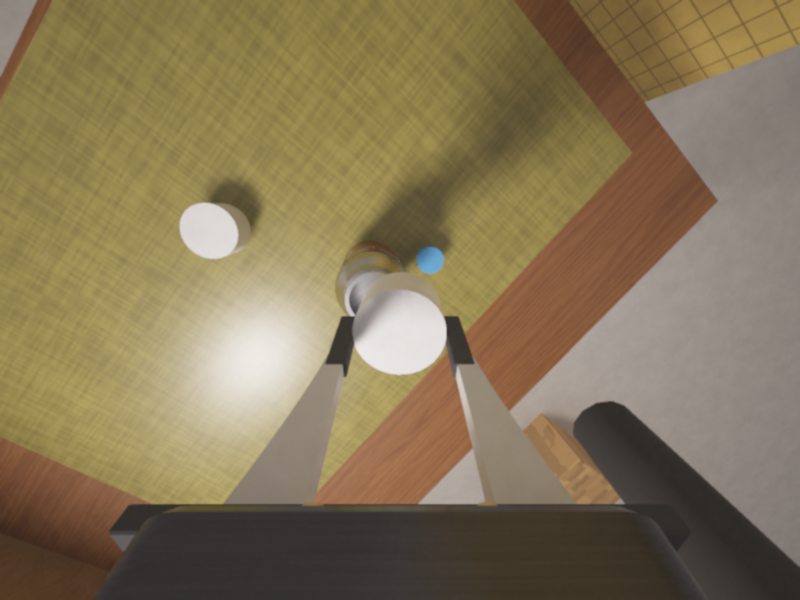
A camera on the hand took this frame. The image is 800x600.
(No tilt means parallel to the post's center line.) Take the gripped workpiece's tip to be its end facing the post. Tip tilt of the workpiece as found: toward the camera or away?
As found, the tip is tilted 2° toward the camera.
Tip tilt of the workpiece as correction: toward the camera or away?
As correction, the tip should be tilted 2° away from the camera.
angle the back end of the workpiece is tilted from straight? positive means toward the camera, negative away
-2°
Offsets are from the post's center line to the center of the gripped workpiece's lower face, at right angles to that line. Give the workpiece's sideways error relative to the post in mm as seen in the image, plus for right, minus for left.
+15.1 mm
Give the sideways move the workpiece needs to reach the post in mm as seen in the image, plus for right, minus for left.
-15.1 mm
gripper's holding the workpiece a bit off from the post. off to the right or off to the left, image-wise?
to the right
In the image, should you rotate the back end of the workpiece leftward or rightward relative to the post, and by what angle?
Rightward, 8°
